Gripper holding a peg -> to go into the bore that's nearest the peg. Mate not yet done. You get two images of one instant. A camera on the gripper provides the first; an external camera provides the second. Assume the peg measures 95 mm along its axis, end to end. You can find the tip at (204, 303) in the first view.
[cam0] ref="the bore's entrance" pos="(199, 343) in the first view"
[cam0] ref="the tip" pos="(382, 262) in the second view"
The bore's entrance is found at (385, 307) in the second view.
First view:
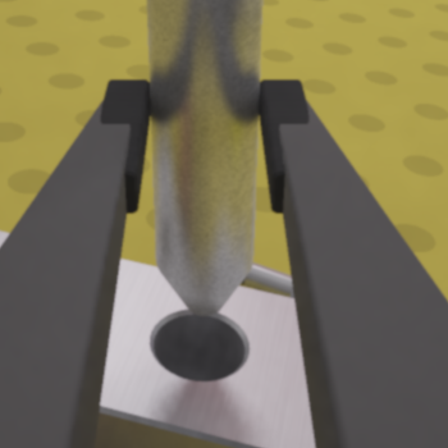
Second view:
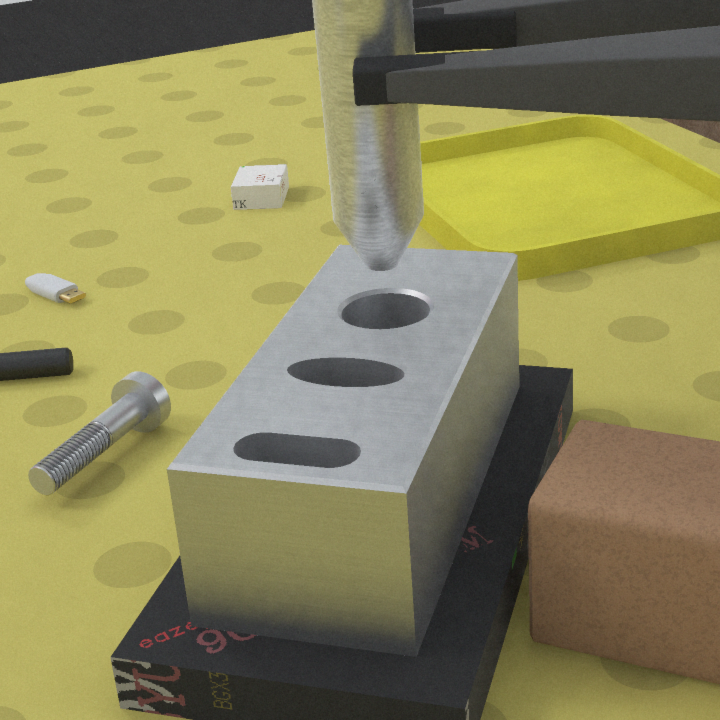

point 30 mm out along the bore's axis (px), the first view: (211, 249)
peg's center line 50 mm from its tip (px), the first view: (204, 126)
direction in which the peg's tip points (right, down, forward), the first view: [0.00, 0.89, 0.46]
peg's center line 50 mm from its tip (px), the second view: (368, 81)
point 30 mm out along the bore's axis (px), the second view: (378, 202)
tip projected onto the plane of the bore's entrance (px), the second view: (385, 307)
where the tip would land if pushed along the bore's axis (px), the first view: (199, 342)

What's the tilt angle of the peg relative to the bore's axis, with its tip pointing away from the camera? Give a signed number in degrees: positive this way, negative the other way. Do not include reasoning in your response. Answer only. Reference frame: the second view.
5.4
